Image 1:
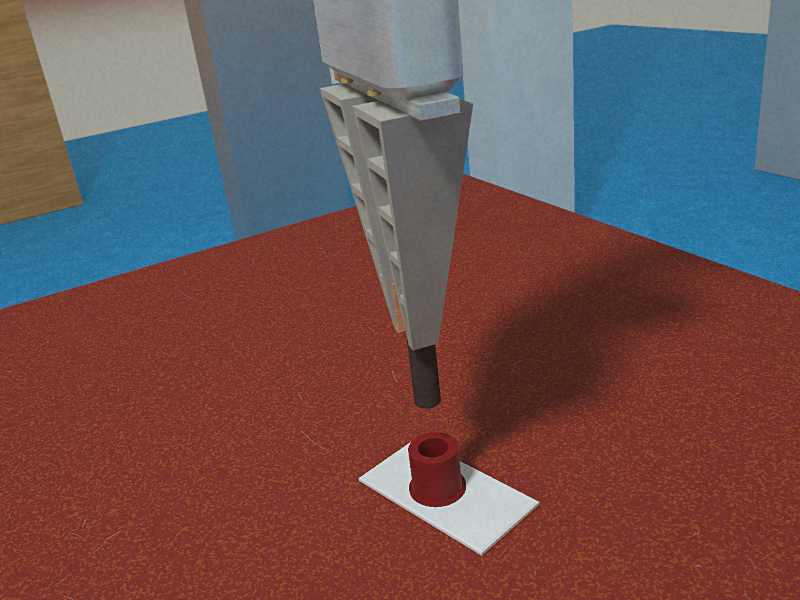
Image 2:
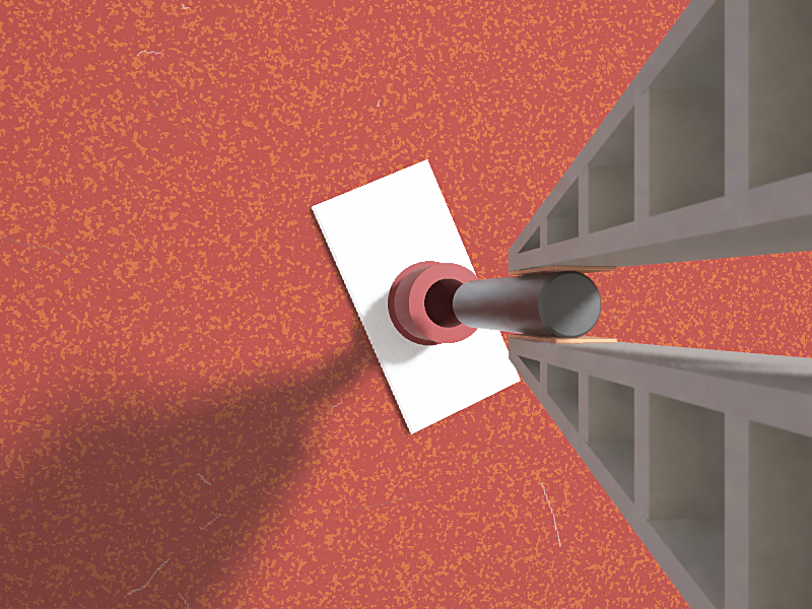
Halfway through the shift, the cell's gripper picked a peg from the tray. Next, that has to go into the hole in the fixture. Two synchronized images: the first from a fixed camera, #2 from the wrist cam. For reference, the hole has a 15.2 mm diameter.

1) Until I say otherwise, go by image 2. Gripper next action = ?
It's lined up and straight, so guide it straight in.
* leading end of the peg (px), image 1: (427,401)
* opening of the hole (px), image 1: (433,447)
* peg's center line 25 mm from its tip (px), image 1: (422,356)
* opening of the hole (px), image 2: (448,303)
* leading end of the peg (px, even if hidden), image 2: (474,304)
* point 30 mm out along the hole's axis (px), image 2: (478,302)
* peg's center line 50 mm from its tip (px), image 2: (550,304)
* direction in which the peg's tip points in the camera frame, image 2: [-0.21, 0.00, 0.98]
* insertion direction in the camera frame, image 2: [-0.21, 0.00, 0.98]
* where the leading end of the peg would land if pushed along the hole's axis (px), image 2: (448,304)
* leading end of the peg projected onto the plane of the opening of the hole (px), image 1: (432,447)

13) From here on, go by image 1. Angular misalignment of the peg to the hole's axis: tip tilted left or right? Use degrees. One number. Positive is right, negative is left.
0
